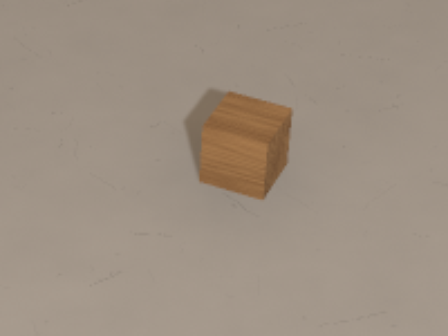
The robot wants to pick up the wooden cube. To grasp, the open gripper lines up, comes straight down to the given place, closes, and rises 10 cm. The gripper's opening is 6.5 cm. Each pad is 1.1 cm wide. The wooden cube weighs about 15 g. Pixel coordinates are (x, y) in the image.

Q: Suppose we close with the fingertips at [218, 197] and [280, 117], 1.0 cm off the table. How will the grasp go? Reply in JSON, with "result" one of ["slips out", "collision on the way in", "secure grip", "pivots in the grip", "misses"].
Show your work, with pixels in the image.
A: Way in: clear.
The fingers overlap it by 1.9 cm from their tips.
Width at the pads: 2.9 cm
Once gripped, the pads press on it head-on.
Weight: about 15 g
Center of mass: [245, 145], 0.2 cm horizontally from the middle of where it's gripped
The pads can hold that.
Answer: {"result": "secure grip"}
